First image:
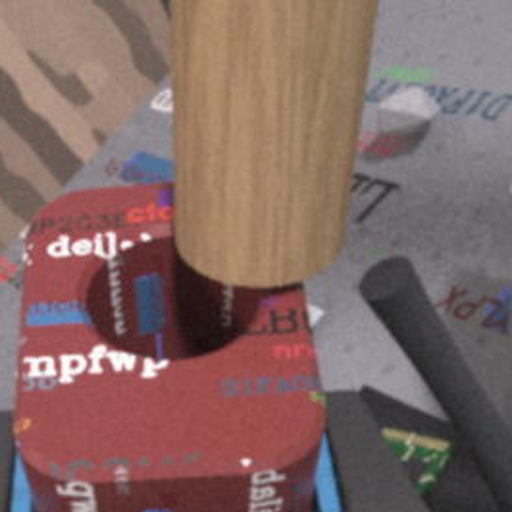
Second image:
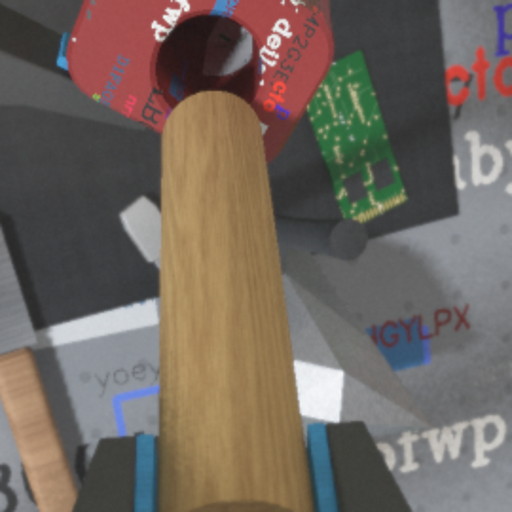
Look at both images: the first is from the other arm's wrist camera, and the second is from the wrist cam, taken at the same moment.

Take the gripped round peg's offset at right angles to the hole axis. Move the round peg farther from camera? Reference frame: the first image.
No
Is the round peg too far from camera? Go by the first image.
Yes
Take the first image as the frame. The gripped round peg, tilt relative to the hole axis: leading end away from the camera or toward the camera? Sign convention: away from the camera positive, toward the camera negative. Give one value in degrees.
-5.7
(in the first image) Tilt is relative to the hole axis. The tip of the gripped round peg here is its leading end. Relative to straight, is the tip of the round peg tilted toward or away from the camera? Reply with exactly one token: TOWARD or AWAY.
TOWARD
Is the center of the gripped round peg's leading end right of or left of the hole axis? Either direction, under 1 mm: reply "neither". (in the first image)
right
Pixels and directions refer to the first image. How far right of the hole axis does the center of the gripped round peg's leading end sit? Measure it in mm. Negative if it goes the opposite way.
10.6
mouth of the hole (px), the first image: (172, 288)
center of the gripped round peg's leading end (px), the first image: (258, 234)
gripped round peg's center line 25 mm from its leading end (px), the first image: (271, 29)
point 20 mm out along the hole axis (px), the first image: (166, 146)
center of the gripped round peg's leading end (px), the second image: (212, 140)
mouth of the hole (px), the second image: (208, 73)
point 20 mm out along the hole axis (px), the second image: (202, 114)
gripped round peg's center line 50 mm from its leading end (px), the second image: (220, 282)
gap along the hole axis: 1.6 mm
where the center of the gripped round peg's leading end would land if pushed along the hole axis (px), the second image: (212, 136)
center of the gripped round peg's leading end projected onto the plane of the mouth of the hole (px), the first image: (258, 244)
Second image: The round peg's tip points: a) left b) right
a
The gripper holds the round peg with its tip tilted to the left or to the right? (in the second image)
The tip is tilted to the left.
